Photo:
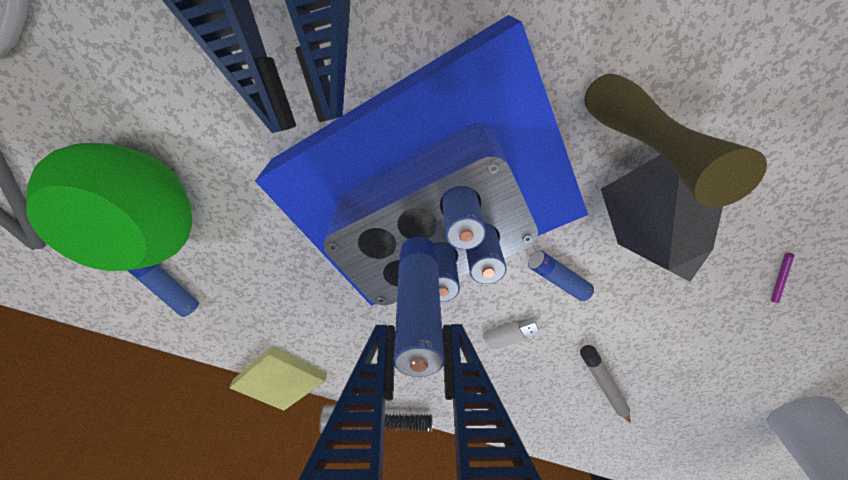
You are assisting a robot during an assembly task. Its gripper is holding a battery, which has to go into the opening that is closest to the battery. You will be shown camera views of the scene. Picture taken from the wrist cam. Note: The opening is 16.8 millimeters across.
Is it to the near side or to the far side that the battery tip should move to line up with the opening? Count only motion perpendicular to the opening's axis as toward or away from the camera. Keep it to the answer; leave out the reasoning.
near side
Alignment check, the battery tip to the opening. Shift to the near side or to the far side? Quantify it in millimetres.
2 mm to the near side
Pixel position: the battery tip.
[418, 251]
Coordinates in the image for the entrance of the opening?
[417, 224]
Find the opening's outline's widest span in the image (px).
40
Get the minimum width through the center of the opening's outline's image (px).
33
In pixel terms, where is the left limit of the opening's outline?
[397, 224]
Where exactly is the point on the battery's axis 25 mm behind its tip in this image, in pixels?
[418, 298]
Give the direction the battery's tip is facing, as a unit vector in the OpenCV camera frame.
[-0.02, -0.60, 0.80]
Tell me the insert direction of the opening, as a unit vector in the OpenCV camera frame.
[-0.02, -0.59, 0.80]
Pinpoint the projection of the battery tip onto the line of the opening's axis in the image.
[417, 247]
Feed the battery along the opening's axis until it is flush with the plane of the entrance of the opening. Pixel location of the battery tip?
[418, 228]
